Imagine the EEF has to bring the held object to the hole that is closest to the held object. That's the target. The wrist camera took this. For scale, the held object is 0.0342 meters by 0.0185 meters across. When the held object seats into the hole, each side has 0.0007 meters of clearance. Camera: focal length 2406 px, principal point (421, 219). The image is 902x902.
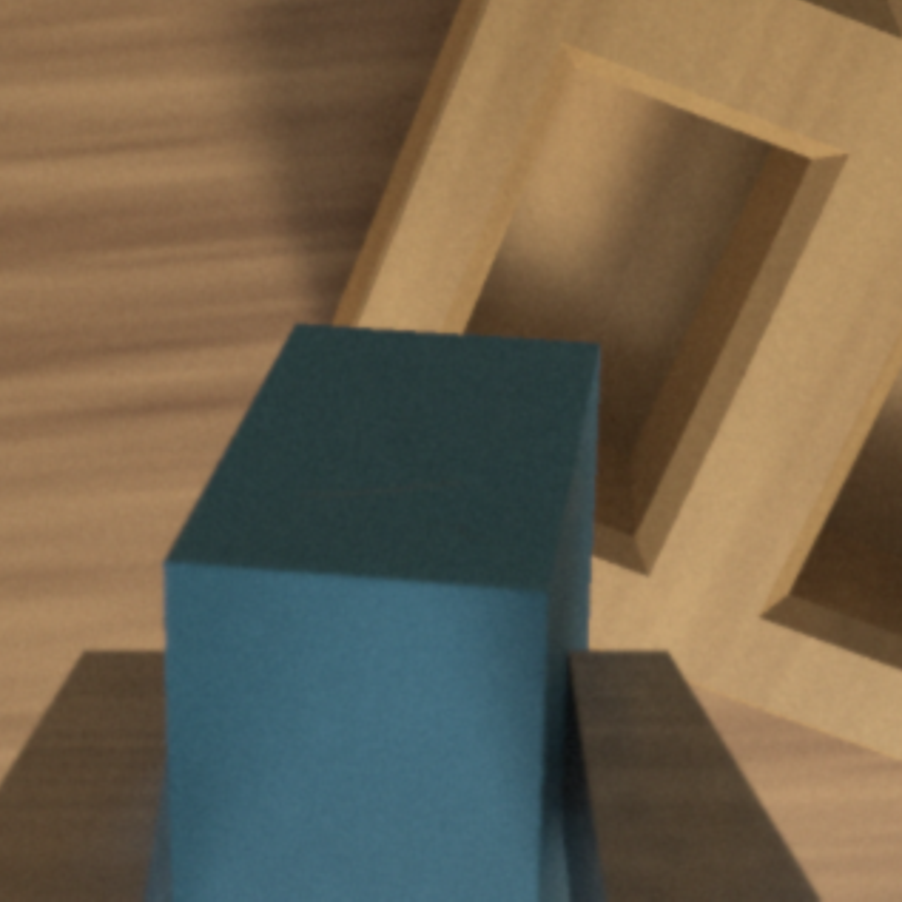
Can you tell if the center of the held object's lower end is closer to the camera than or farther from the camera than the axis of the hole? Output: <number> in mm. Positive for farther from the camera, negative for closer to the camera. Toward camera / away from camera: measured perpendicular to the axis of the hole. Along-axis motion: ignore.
0.5
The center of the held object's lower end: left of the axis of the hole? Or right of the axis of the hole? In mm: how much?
11.0 mm left
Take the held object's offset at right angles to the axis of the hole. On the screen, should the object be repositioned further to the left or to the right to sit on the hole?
It should be repositioned further to the right.
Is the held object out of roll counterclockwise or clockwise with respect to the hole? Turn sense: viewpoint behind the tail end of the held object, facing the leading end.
Counterclockwise
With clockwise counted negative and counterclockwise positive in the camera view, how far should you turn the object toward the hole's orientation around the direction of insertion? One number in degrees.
-20.3°
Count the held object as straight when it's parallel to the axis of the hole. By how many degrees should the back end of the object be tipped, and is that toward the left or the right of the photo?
5.3°, toward the right.
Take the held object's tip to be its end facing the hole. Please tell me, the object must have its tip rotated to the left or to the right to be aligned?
To the left.
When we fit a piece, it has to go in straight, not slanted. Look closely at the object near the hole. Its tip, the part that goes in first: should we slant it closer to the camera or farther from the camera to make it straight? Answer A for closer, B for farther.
A
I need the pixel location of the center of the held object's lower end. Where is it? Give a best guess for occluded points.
(442, 589)
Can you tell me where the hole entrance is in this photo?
(606, 320)
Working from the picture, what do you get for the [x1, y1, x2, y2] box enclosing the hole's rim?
[409, 74, 814, 548]
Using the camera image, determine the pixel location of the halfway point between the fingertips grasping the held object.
(376, 730)
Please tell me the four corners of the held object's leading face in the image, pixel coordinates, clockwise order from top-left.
(295, 322), (600, 342), (580, 841), (297, 814)
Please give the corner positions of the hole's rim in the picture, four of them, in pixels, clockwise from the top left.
(575, 74), (814, 167), (635, 548), (409, 465)
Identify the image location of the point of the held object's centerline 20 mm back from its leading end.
(391, 756)
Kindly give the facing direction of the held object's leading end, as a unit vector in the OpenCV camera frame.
[0.15, -0.31, 0.94]
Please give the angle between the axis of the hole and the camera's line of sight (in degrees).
22.4
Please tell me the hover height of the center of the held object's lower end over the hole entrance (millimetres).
43.4
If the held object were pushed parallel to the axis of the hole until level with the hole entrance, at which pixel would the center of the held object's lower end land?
(467, 322)
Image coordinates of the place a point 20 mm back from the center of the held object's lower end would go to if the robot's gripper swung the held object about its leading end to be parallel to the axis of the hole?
(425, 768)
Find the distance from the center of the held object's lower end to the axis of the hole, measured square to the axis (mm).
11.0
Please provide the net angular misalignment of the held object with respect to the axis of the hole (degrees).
5.5
